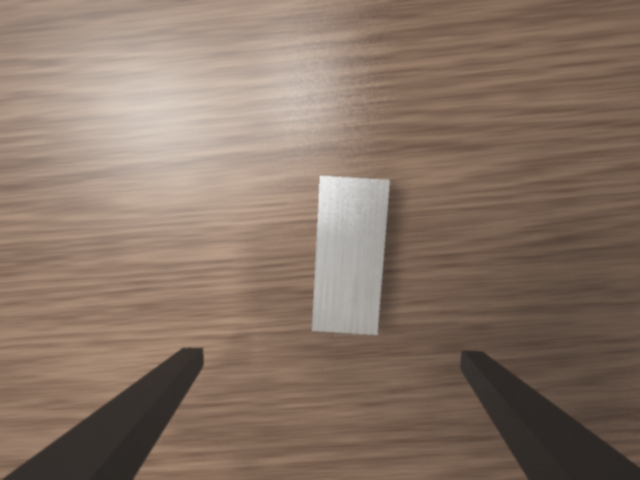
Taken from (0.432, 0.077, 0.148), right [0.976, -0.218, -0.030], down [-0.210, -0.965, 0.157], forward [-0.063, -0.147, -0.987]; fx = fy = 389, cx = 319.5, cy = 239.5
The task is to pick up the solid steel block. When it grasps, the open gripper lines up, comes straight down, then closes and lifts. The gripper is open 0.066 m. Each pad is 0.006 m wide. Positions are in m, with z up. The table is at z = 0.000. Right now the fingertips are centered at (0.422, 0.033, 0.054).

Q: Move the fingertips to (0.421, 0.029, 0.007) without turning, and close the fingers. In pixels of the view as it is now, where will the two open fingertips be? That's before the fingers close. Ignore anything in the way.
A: (245, 309) and (420, 311)

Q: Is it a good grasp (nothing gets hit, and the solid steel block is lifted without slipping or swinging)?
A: Yes

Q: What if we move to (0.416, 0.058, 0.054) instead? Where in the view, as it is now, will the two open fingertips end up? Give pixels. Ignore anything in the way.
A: (155, 266) and (420, 267)
